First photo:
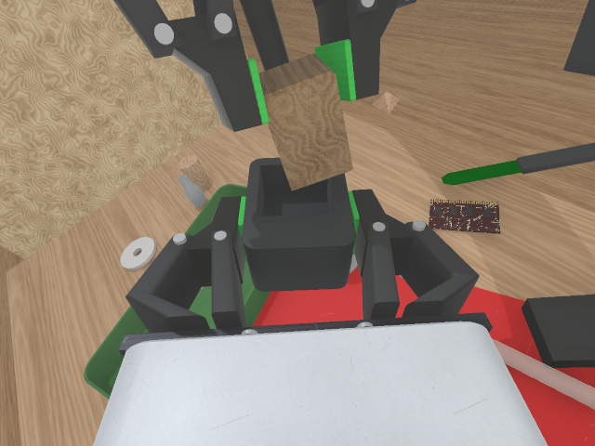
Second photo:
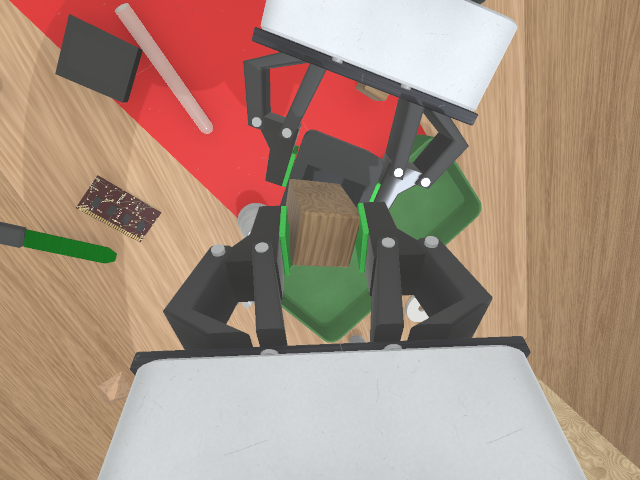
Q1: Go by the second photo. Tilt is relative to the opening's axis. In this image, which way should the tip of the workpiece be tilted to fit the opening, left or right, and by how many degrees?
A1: Right, 11 degrees
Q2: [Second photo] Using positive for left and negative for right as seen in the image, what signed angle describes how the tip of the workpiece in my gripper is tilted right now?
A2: 11°
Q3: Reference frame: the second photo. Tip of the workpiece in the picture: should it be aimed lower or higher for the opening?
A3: lower
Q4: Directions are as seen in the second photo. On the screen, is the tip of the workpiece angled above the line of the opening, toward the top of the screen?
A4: Yes
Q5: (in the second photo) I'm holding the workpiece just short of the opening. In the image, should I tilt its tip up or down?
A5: Down
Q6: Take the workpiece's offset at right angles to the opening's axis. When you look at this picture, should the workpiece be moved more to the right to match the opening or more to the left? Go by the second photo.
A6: right
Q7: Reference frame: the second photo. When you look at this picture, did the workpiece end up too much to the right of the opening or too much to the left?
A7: left
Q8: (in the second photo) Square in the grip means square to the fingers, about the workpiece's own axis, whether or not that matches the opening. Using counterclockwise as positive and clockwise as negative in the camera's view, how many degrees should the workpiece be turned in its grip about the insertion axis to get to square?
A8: +12°
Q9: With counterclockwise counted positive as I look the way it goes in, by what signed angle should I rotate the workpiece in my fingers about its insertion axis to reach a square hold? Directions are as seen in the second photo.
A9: 12°
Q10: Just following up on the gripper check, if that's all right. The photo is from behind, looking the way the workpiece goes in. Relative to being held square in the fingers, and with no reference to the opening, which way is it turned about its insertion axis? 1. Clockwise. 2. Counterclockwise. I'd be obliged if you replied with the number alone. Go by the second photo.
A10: 1
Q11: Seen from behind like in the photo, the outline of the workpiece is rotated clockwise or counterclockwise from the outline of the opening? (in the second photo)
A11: counterclockwise
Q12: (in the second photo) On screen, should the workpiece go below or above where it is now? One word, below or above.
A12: below
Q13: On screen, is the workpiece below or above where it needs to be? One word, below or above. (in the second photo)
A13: above
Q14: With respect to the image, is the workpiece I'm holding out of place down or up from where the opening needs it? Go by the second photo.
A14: up
